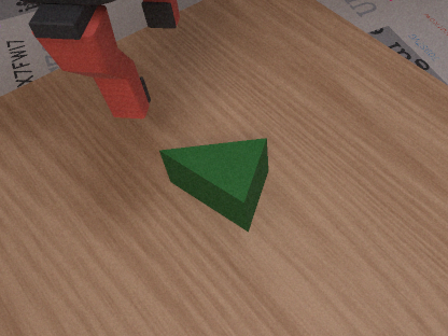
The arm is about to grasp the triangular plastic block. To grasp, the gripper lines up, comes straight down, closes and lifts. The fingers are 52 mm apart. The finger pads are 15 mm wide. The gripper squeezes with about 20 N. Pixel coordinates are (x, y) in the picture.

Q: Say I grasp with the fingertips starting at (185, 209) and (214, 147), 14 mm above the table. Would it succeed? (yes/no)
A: yes
